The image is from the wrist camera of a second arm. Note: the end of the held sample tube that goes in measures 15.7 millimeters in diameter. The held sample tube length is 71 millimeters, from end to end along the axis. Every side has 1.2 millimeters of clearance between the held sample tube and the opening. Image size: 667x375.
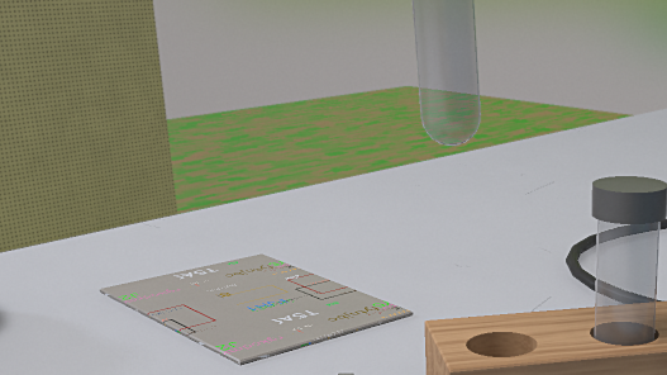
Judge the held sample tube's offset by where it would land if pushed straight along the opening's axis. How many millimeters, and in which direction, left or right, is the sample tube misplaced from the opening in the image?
12 mm, left

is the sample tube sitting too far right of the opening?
no

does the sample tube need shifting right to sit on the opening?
yes

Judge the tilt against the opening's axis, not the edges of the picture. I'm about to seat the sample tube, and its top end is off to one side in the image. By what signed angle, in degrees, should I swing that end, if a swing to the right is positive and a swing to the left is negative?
3°

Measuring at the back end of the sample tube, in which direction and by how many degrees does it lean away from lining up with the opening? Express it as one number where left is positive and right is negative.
+3°

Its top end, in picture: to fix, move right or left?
right

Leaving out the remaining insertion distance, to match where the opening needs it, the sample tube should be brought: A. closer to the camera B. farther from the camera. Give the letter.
A
